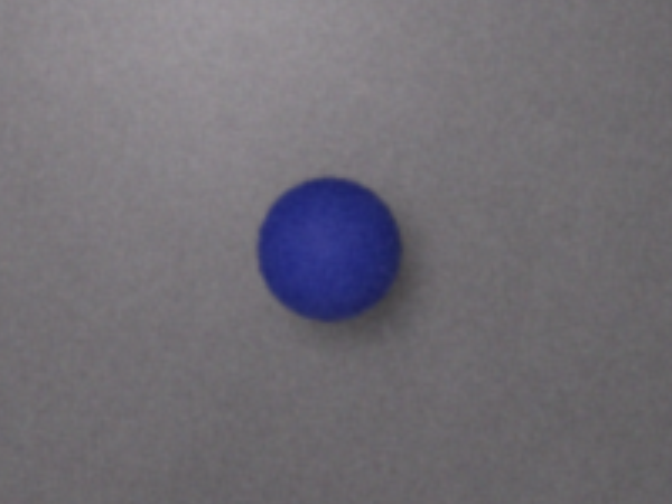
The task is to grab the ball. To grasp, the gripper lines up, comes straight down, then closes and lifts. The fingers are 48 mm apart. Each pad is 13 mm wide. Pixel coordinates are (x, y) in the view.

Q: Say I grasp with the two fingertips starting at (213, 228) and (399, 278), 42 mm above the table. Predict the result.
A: The fingers miss it, and close on air.
